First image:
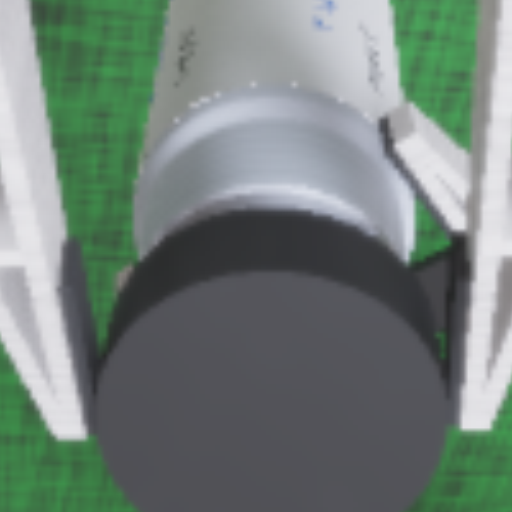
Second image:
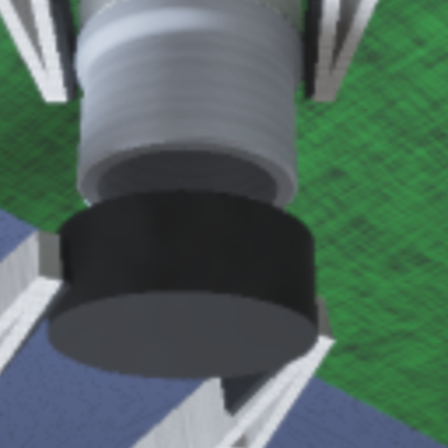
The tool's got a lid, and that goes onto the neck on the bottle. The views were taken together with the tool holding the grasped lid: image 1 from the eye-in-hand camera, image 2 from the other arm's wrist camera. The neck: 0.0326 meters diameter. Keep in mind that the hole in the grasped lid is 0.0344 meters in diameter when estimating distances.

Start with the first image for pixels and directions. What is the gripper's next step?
It's lined up and straight, so push it straight on.
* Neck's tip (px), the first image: (272, 311)
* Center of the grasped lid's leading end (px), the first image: (273, 352)
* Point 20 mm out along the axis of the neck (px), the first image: (269, 410)
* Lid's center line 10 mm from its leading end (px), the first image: (272, 403)
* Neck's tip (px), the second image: (187, 191)
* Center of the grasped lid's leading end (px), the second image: (185, 244)
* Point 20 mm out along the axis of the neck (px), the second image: (185, 323)
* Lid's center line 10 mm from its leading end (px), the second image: (183, 312)
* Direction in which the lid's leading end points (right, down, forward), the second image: [0.00, -0.84, 0.54]
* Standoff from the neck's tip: 9 mm
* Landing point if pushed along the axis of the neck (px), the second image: (186, 190)
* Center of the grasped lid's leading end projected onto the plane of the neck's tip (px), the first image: (274, 312)
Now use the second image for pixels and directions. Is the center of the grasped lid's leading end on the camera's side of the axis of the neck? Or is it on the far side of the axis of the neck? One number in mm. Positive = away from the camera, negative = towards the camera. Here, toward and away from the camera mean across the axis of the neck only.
0
